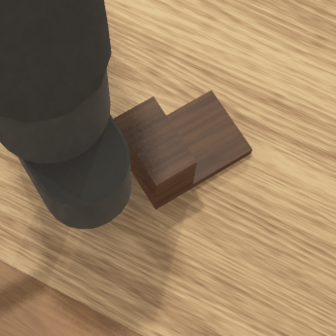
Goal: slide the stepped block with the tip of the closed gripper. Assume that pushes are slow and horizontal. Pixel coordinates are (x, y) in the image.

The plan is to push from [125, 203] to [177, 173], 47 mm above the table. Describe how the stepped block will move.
It slides, and turns counterclockwise by about 20° (seen from above).
